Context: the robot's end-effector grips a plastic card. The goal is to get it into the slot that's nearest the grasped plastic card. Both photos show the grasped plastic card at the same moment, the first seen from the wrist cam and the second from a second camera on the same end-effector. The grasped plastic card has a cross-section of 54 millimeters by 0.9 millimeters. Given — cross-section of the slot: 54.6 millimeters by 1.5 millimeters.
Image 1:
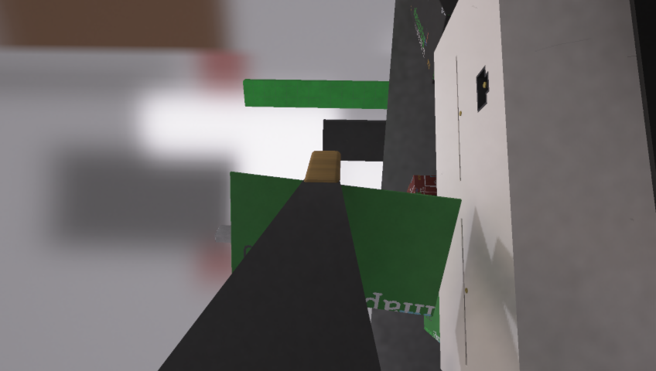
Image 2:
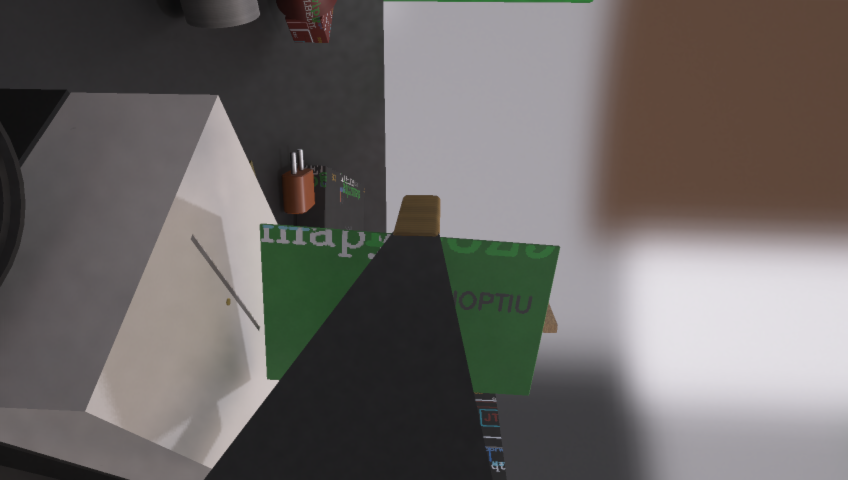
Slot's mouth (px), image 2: (231, 290)
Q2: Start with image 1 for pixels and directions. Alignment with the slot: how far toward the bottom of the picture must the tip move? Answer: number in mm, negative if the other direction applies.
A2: 10.3
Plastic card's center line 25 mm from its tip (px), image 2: (346, 312)
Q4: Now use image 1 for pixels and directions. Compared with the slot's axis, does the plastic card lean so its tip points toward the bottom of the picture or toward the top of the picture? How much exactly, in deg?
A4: 6° down
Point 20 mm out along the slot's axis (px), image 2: (300, 292)
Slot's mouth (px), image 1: (463, 289)
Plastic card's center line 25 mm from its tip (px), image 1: (382, 253)
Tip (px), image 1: (446, 261)
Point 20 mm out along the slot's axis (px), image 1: (411, 287)
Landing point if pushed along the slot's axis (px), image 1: (462, 262)
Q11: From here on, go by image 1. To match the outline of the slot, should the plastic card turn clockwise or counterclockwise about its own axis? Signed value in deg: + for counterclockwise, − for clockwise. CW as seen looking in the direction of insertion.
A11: 33
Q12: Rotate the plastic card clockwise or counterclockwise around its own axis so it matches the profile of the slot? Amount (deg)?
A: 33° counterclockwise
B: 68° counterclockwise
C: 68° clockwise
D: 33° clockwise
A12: A
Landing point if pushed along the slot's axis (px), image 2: (243, 305)
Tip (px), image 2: (263, 306)
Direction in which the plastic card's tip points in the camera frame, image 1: [0.99, 0.12, -0.06]
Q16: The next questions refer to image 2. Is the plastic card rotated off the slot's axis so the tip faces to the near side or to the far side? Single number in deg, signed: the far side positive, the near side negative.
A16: -5
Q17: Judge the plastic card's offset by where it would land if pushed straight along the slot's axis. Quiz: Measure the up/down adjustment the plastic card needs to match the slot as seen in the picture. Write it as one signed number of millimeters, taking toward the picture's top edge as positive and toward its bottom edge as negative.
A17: +4.5 mm
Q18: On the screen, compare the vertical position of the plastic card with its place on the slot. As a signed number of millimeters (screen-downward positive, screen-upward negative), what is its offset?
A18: +4.5 mm
